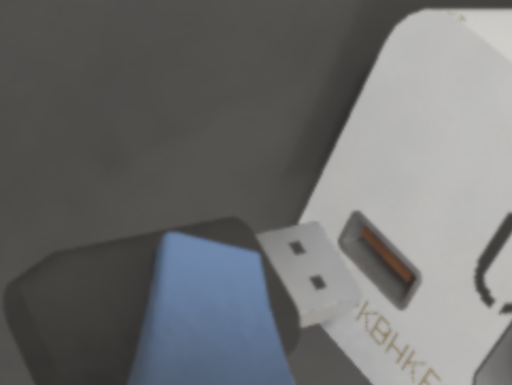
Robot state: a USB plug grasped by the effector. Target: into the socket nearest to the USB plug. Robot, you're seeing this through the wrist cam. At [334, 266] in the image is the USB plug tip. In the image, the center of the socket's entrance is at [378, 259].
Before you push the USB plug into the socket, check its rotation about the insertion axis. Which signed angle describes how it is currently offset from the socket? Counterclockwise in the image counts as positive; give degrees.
-12°
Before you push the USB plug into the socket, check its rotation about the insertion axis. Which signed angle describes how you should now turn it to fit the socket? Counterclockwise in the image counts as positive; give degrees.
+12°
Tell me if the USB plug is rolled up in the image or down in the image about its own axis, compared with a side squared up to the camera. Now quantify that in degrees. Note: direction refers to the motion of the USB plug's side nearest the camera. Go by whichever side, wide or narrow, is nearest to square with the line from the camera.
up, 26°
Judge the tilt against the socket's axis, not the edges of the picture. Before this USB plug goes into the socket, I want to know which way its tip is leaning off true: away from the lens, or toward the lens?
Toward the lens
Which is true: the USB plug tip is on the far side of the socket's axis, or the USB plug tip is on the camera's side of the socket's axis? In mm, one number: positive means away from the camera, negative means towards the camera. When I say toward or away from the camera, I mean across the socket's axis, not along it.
+2.5
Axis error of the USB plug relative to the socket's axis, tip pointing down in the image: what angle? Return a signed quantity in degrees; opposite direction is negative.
-1
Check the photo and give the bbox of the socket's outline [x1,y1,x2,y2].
[342, 215, 417, 305]
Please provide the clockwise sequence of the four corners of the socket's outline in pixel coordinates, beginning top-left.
[356, 215], [417, 277], [401, 305], [342, 243]
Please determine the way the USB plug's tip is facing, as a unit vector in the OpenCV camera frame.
[0.82, -0.21, 0.53]
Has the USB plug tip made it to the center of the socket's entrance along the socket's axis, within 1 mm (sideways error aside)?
no
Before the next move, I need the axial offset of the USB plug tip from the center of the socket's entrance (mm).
5.7 mm
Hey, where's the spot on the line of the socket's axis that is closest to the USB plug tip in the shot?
[348, 266]
